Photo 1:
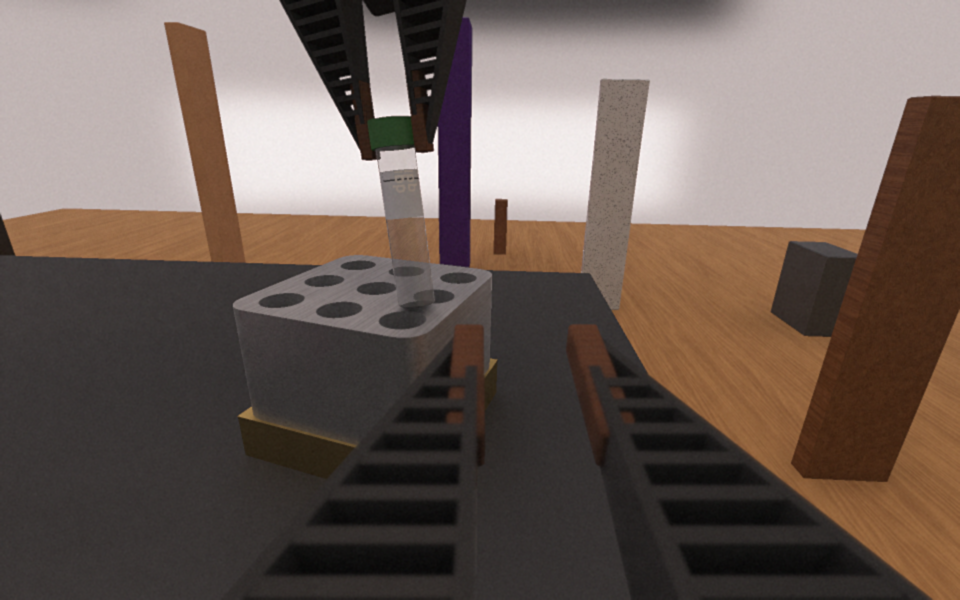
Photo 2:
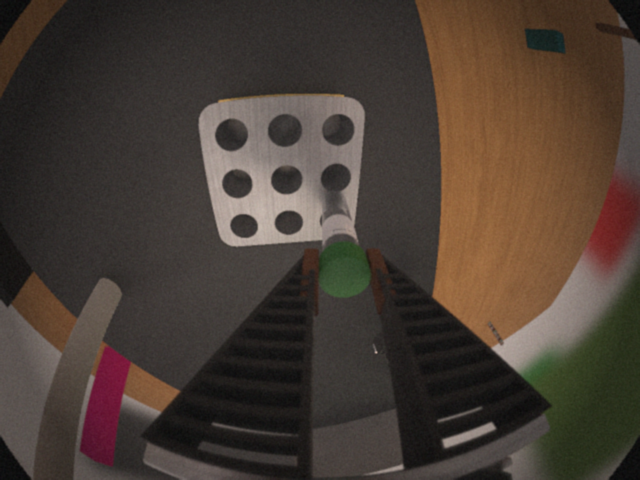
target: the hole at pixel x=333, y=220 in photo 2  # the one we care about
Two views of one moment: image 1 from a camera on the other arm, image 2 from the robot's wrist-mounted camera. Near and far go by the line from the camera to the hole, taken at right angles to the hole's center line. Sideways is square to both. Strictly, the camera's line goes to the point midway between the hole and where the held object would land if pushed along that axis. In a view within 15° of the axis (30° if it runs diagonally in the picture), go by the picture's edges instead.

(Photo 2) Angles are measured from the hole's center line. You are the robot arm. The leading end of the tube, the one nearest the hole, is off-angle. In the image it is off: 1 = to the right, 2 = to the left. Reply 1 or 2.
1
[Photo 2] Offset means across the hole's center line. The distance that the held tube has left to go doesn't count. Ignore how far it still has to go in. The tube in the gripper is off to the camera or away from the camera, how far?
To the camera, 15.1 mm.
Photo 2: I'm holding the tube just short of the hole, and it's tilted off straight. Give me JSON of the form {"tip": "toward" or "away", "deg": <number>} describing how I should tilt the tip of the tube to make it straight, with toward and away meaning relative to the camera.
{"tip": "toward", "deg": 8.3}
